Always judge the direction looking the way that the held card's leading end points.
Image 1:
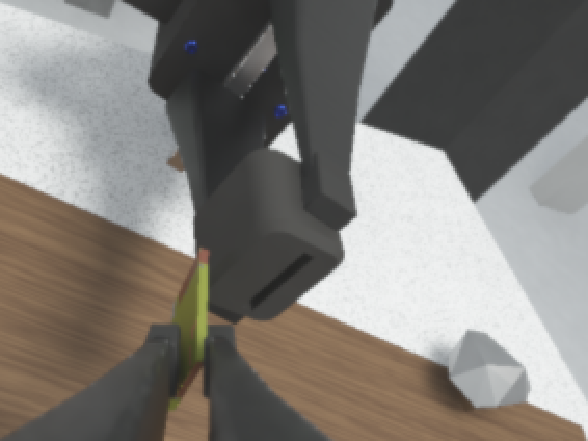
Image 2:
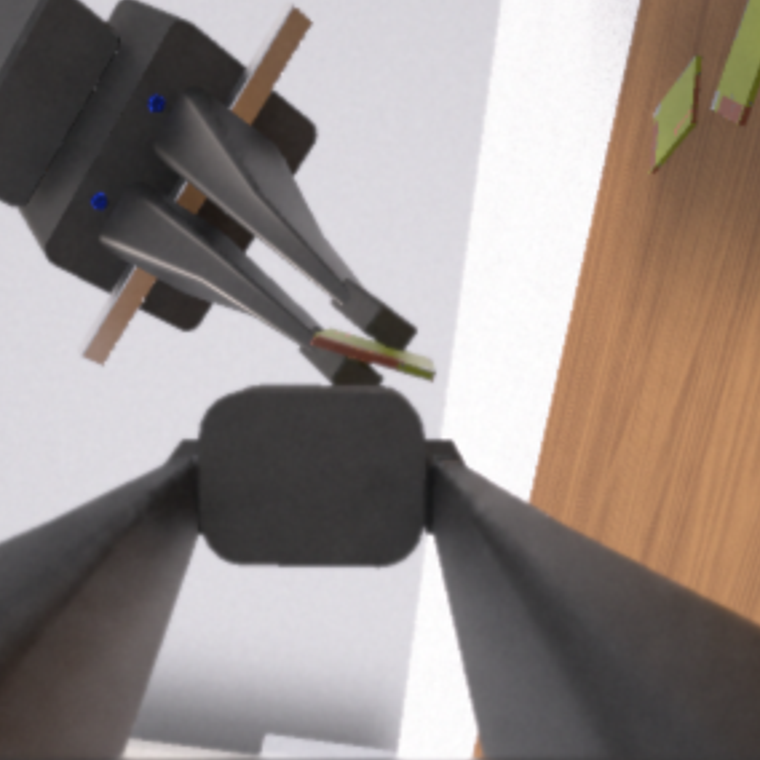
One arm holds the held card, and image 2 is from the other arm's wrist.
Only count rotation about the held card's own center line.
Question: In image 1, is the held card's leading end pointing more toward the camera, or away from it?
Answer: Away
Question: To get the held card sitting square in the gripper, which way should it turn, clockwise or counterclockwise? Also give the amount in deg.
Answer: 18 degrees counterclockwise
